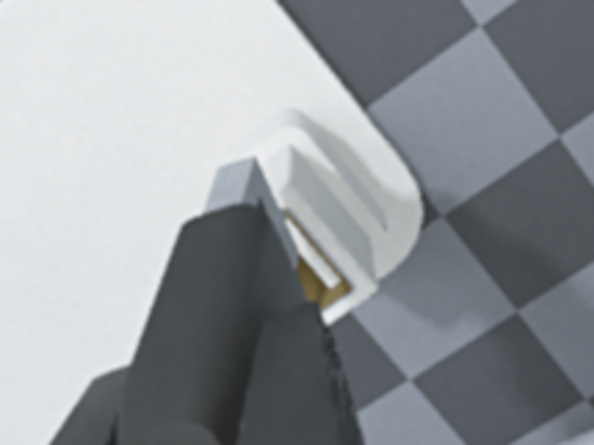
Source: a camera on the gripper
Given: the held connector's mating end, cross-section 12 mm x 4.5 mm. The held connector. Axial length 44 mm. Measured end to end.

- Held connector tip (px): (258, 209)
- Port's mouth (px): (303, 261)
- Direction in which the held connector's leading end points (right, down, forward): [0.11, -0.55, 0.83]
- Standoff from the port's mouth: 6.6 mm
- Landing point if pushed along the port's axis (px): (260, 184)
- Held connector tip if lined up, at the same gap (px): (303, 288)
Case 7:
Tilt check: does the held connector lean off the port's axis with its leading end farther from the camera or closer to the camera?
Closer
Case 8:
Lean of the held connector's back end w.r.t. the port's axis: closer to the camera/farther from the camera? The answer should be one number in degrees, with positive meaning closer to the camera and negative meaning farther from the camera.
-4.7
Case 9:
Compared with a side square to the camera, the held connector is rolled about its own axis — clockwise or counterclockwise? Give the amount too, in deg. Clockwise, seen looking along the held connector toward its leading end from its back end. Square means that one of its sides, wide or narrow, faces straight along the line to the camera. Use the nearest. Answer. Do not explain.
35.8° counterclockwise
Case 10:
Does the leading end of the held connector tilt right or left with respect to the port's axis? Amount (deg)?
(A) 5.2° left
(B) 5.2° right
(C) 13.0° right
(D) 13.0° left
B
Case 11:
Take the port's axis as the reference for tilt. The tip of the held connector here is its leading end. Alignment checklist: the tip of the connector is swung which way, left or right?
right
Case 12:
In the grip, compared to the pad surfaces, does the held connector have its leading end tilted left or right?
Right
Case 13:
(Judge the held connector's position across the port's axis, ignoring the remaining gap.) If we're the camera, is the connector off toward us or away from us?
toward us
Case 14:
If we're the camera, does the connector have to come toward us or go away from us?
away from us
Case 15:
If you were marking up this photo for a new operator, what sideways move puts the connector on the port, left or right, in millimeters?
Right, 5.0 mm
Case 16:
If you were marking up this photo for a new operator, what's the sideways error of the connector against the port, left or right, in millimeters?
Left, 5.0 mm
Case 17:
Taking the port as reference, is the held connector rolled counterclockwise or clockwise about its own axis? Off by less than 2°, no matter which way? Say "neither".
Clockwise
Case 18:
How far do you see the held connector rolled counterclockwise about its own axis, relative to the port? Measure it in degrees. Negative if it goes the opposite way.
-16.2
